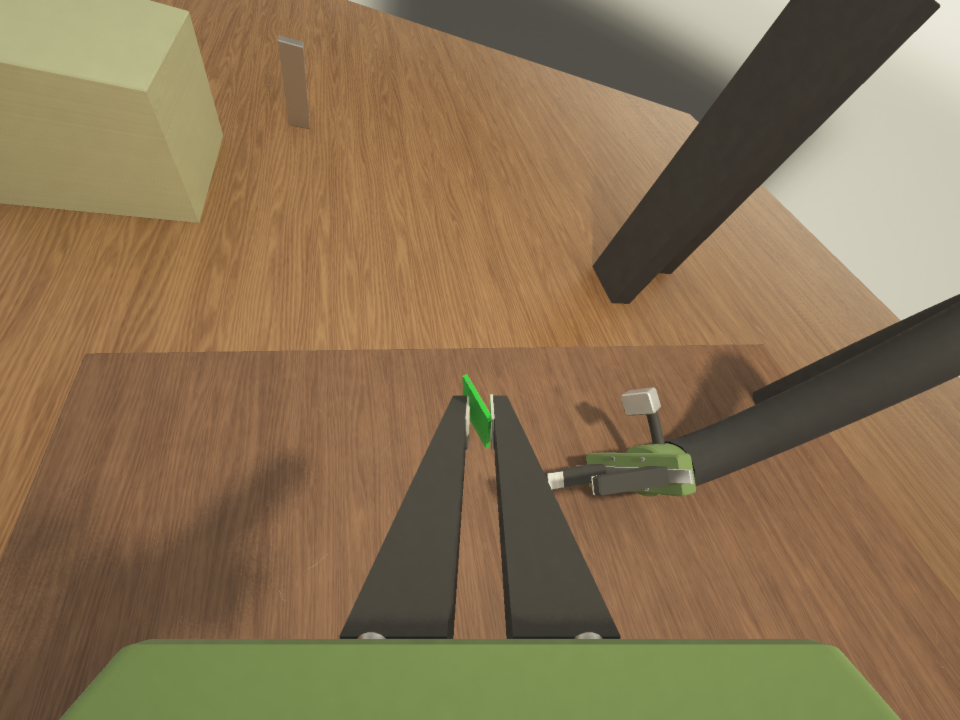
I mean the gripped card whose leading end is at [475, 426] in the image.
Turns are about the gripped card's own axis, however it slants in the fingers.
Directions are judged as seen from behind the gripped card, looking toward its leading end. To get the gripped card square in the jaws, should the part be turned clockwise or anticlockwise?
Clockwise
